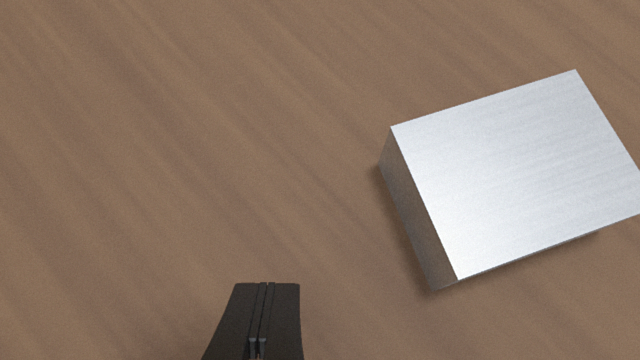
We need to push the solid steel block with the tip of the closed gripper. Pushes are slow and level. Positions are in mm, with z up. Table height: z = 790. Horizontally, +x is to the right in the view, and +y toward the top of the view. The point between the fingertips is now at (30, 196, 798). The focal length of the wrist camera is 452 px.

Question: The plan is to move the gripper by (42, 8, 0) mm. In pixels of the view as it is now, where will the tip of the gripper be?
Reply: (454, 255)

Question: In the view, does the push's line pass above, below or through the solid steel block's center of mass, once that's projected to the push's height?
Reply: Below it

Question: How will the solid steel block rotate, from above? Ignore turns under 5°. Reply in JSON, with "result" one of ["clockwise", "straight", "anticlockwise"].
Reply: {"result": "anticlockwise"}
